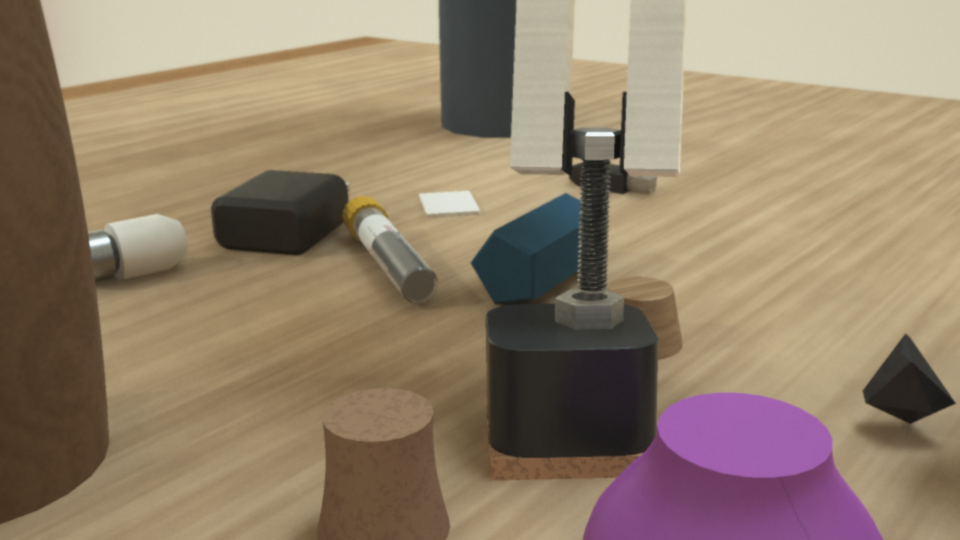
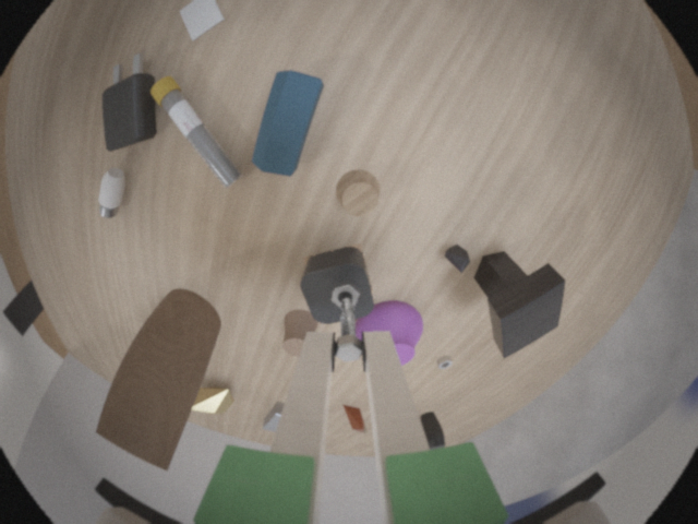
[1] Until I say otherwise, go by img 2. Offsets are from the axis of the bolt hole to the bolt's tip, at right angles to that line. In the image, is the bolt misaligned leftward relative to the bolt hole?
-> No
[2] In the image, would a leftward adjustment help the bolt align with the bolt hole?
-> Yes
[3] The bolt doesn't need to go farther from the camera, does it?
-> No, it doesn't.
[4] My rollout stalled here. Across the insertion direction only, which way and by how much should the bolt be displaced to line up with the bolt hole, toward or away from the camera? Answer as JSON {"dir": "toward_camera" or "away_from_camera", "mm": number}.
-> {"dir": "toward_camera", "mm": 2.7}
